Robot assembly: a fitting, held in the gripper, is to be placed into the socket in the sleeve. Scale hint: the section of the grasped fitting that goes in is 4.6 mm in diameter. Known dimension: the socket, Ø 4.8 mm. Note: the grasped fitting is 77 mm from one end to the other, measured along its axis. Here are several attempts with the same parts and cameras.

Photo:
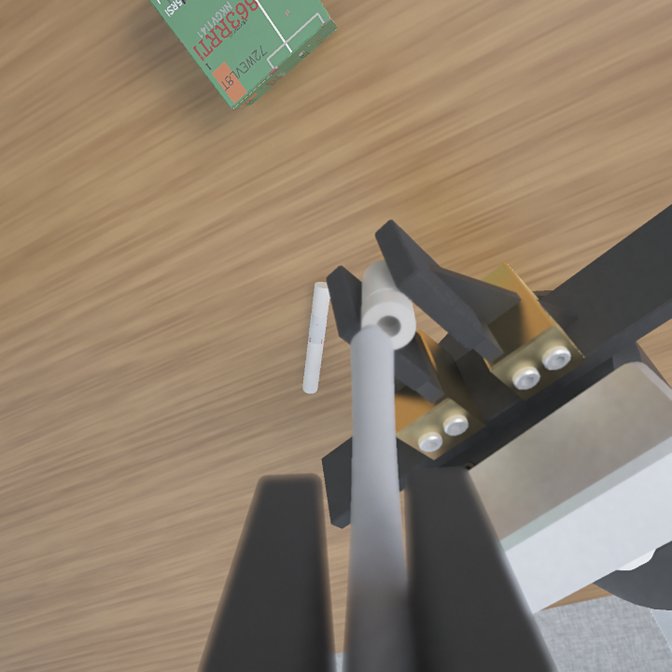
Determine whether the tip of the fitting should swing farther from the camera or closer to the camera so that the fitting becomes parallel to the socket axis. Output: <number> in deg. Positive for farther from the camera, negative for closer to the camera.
0

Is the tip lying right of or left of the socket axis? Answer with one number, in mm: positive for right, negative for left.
-3
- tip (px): (371, 334)
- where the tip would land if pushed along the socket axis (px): (371, 327)

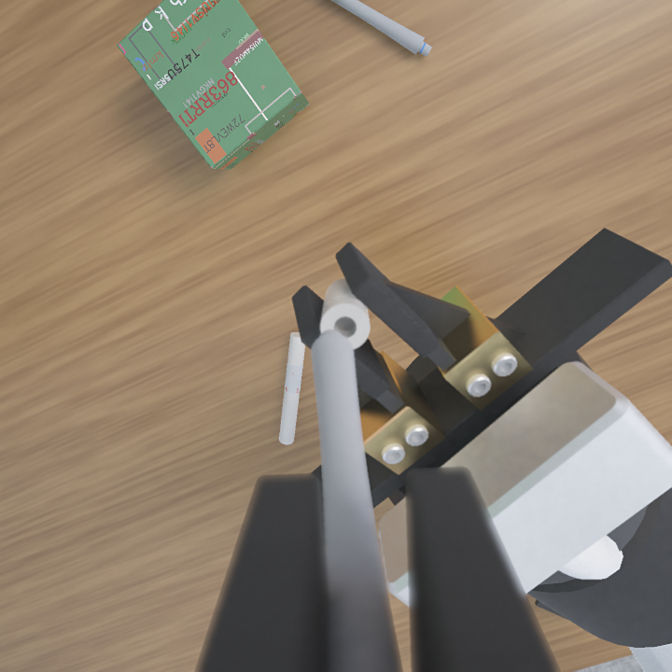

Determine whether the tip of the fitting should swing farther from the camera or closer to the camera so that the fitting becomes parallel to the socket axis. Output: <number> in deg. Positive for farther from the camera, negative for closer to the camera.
+8

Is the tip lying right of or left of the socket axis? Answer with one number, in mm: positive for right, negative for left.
-3
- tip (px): (330, 339)
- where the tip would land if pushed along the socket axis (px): (332, 322)

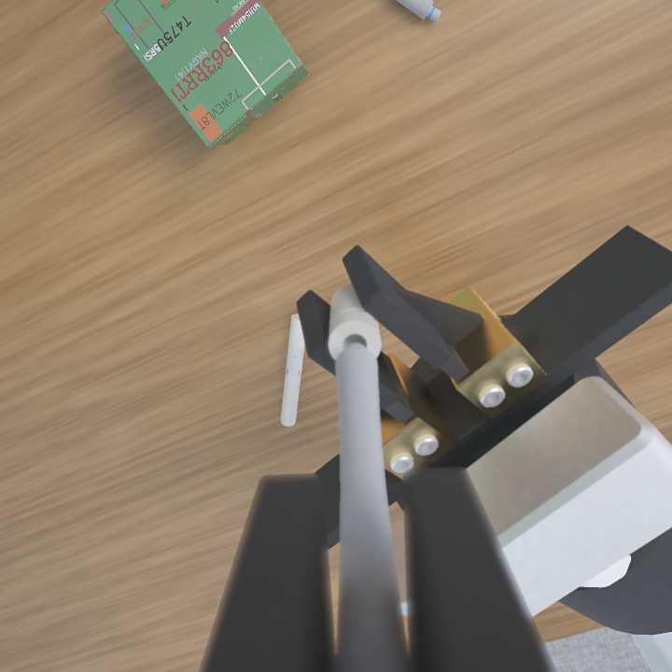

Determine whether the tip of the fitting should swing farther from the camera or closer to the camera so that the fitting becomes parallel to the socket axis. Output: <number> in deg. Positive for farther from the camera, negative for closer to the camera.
0

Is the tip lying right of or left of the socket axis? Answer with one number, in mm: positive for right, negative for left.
0
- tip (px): (355, 353)
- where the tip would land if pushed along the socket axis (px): (355, 345)

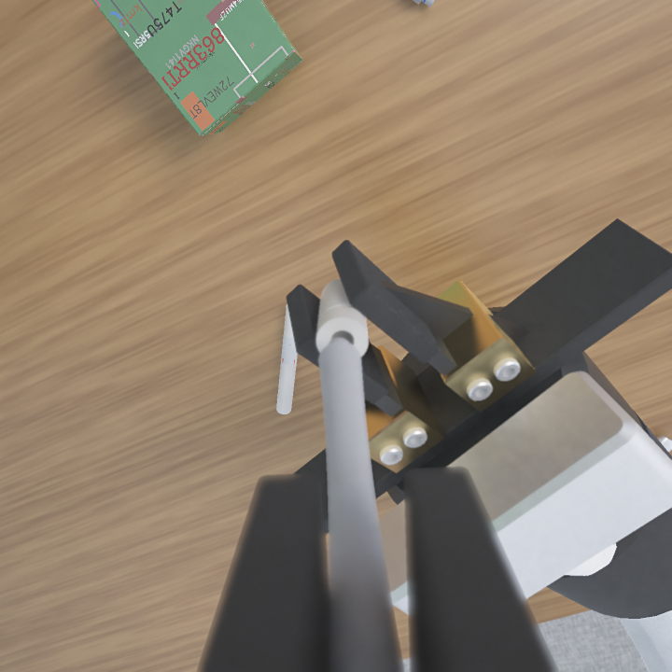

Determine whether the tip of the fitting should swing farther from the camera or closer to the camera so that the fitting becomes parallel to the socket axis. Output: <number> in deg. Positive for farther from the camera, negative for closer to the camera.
0

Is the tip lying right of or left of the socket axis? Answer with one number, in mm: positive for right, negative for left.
-1
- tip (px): (338, 347)
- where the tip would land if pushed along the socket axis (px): (338, 337)

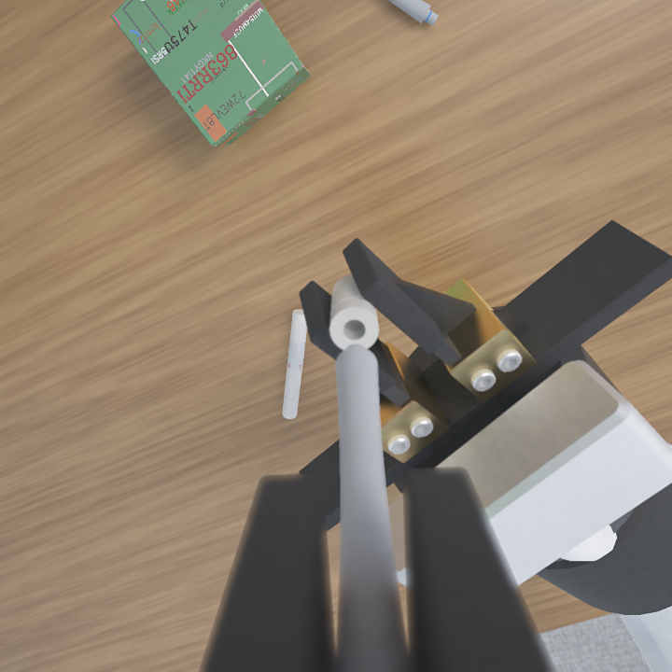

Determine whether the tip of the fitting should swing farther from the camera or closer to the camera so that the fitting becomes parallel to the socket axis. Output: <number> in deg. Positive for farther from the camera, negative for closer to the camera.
0

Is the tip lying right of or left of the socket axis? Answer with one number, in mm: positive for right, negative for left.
0
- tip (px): (355, 353)
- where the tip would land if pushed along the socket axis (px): (354, 329)

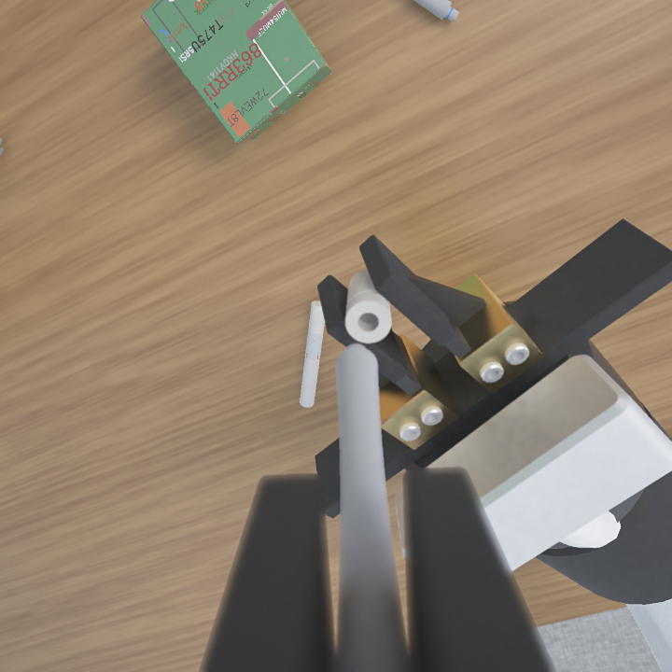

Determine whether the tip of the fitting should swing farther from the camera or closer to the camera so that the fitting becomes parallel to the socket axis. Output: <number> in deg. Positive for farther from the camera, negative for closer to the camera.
-1

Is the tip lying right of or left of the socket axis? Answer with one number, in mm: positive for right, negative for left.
-3
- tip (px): (355, 353)
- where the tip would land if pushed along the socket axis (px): (357, 316)

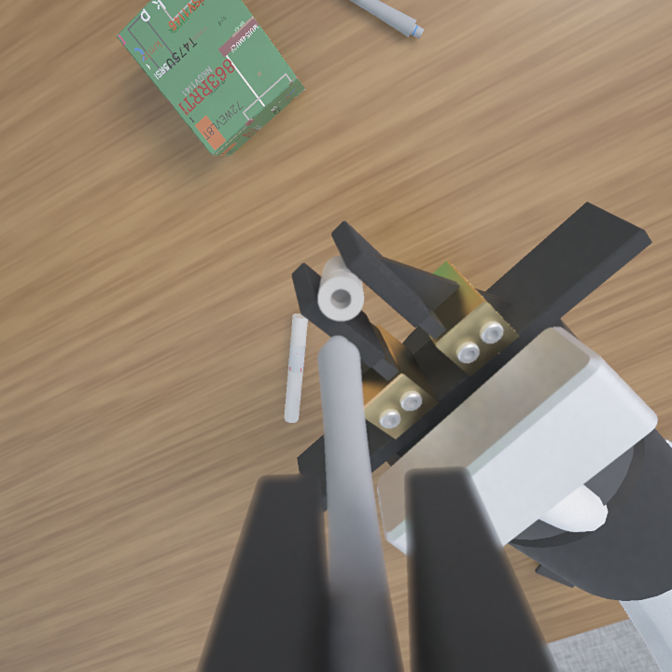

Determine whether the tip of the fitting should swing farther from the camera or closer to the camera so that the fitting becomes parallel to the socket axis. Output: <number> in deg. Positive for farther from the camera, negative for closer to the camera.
+5

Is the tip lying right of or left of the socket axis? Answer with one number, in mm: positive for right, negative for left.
0
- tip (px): (337, 346)
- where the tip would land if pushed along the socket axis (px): (338, 312)
